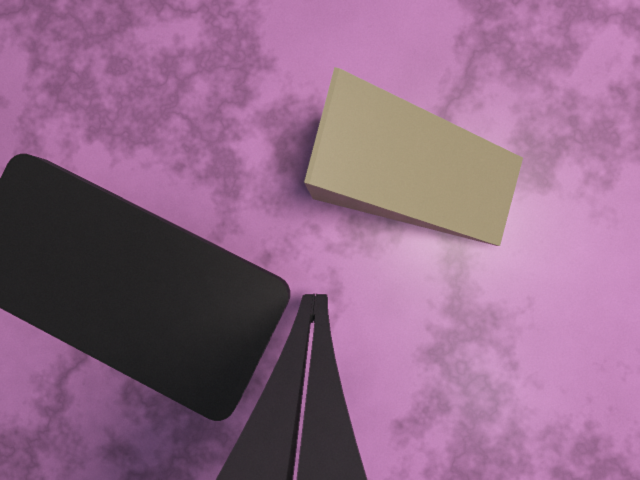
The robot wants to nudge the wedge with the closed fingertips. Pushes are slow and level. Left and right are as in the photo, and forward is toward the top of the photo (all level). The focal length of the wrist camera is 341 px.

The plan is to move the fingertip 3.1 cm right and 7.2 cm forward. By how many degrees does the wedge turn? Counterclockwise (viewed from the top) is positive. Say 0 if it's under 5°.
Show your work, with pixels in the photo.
The push goes from (315, 297) to (383, 140).
In the photo, it goes mostly up.
The center of mass is at (393, 165).
The push's line passes left of the center of mass.
Pushing up, left of the center of mass, turns it clockwise.
Answer: -18
